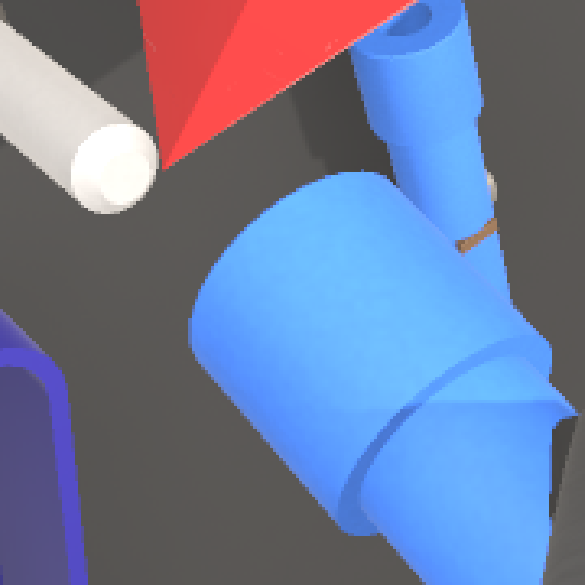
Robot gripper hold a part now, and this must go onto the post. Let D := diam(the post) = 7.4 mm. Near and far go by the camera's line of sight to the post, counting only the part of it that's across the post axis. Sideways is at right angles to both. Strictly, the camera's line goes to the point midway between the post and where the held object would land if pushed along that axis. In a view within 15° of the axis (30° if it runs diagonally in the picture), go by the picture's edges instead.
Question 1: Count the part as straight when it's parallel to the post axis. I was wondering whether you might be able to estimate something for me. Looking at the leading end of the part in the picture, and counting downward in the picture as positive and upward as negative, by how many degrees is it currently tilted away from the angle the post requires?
-8°
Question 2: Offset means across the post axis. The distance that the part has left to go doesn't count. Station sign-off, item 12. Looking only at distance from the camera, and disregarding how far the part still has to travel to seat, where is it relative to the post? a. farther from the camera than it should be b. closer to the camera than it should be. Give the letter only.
b
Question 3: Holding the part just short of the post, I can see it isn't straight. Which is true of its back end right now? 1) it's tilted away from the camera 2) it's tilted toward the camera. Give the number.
1
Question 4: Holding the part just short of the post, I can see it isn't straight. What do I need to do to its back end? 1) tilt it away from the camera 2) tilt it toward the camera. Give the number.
2
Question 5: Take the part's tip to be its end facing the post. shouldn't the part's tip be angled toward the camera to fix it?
no
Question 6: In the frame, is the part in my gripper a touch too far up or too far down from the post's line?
up
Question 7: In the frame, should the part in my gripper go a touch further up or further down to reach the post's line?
down
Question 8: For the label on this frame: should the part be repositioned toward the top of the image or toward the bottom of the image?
Bottom
